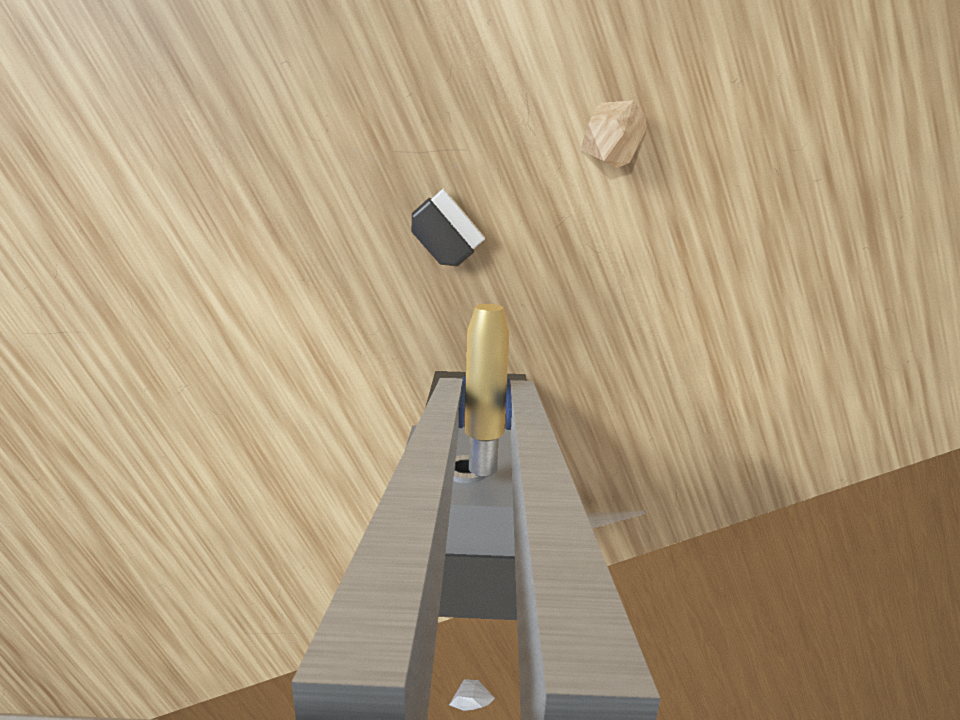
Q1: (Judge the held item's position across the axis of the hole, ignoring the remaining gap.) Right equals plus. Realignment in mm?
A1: -5.2 mm
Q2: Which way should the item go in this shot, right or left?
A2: It should go left.
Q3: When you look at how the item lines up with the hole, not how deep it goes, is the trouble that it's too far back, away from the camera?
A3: No
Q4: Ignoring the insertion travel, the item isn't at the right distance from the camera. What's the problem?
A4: It's too close to the camera.
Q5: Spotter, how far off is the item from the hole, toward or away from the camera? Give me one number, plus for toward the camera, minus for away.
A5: +7.2 mm
